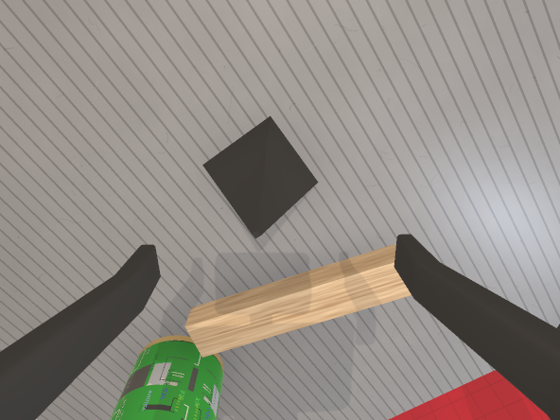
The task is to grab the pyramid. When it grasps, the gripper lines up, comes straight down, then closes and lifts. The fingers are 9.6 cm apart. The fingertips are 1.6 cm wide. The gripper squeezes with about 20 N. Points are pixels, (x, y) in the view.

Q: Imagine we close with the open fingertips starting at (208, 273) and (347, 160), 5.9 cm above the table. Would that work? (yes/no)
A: yes
